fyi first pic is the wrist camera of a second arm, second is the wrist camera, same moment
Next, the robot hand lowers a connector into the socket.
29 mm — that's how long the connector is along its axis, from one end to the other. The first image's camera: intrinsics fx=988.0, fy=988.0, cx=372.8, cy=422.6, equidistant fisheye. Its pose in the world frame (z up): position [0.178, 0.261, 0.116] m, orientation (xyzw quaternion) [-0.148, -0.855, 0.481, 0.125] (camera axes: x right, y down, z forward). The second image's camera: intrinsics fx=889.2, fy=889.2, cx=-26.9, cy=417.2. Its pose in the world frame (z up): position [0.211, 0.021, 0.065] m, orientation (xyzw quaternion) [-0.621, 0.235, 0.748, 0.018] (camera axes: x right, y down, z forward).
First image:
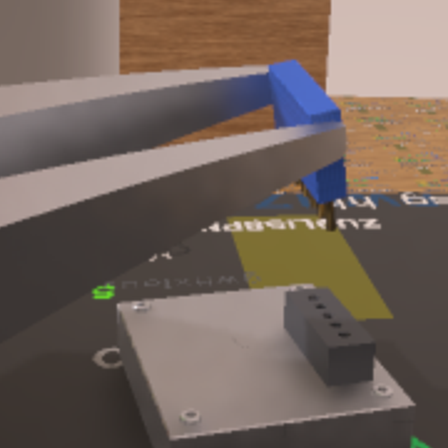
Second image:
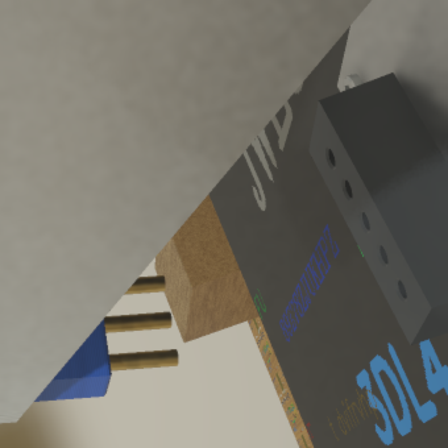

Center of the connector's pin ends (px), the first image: (314, 205)
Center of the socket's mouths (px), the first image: (328, 315)
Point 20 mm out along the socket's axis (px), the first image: (332, 231)
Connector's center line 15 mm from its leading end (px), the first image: (308, 144)
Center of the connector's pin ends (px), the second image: (163, 283)
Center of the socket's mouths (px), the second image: (364, 222)
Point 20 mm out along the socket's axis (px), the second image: (208, 277)
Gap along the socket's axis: 2.61 cm
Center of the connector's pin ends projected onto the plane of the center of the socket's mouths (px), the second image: (372, 207)
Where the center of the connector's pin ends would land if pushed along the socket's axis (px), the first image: (309, 315)

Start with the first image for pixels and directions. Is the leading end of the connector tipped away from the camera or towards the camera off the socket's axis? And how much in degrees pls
15 deg away

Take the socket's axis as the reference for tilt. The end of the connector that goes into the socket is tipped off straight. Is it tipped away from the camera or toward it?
away

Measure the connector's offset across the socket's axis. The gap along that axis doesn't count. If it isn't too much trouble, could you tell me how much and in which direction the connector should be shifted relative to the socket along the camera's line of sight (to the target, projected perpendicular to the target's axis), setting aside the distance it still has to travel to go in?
0.9 mm away from the camera

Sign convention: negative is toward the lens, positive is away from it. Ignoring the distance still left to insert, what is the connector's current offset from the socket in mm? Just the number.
-0.9

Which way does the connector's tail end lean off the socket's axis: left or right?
Left

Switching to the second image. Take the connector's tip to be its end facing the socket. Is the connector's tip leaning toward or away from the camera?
It's leaning away from the camera.

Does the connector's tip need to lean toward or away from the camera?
It needs to lean toward the camera.

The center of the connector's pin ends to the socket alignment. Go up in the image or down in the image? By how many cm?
0.13 cm down

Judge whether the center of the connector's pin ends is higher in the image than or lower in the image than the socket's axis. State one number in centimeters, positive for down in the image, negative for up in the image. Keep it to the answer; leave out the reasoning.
-0.13
